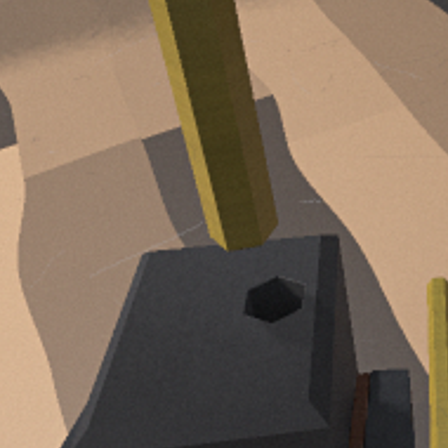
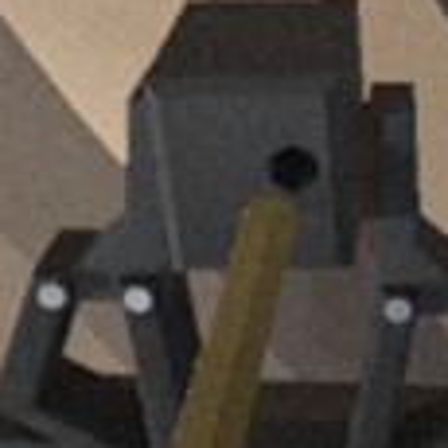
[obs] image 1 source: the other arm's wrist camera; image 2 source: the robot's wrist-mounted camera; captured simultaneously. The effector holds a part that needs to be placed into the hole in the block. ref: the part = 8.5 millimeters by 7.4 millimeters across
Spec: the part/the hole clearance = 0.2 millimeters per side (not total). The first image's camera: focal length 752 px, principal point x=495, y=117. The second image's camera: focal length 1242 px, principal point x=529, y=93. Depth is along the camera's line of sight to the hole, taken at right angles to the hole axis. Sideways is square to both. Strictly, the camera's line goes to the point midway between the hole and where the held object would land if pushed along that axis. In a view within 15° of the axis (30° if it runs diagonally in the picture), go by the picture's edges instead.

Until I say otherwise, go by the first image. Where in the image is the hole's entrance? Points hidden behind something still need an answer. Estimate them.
x=275, y=298
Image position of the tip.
x=245, y=233
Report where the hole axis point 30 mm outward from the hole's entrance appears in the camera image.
x=235, y=115
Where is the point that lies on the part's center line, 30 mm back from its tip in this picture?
x=197, y=21
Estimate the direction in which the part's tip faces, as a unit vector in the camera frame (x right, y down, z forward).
[0.00, 0.85, 0.53]
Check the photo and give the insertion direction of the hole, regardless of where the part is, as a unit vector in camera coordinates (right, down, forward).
[0.00, 0.85, 0.53]
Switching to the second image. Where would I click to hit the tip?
x=271, y=216
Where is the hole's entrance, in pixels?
x=294, y=169
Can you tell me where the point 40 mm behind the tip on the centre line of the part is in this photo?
x=221, y=394
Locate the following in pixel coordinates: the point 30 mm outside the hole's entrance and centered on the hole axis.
x=265, y=279
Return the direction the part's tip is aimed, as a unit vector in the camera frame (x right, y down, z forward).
[-0.04, -0.44, 0.90]
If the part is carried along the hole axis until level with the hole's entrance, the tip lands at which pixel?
x=283, y=173
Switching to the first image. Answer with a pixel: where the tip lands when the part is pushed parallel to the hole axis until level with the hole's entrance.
x=261, y=303
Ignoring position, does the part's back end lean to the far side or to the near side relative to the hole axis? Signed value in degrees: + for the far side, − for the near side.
0
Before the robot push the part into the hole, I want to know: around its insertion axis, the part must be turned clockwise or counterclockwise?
Counterclockwise
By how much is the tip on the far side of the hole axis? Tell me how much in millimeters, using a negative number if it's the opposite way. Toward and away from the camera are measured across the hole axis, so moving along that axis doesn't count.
-0.2
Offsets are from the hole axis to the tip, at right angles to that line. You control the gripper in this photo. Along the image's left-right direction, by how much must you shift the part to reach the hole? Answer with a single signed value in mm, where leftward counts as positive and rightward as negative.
-1.9 mm
